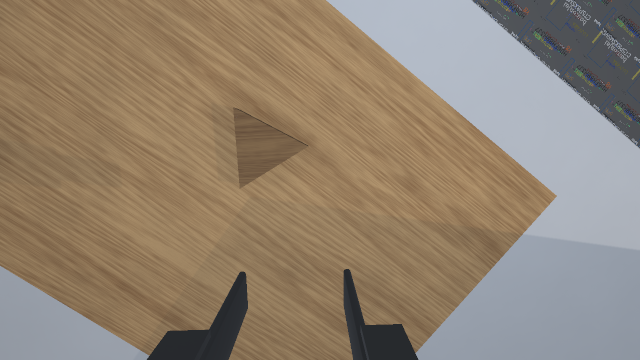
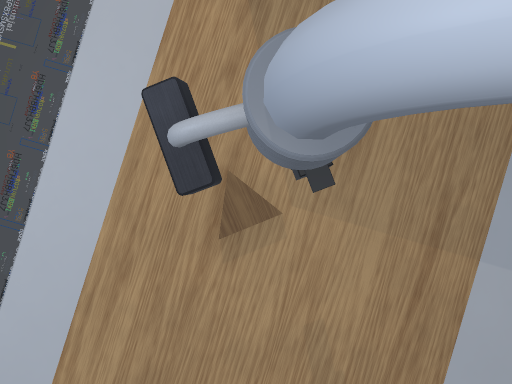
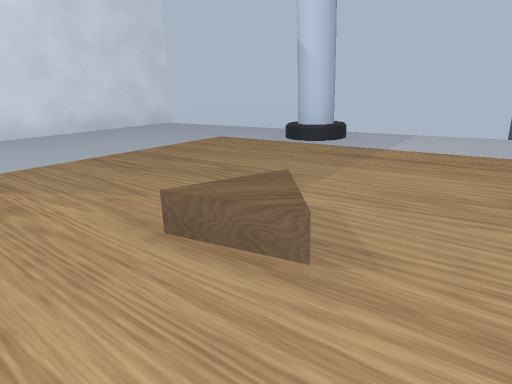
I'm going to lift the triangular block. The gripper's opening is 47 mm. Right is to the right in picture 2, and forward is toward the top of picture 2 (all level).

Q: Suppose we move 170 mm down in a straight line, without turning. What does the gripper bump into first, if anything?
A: The table
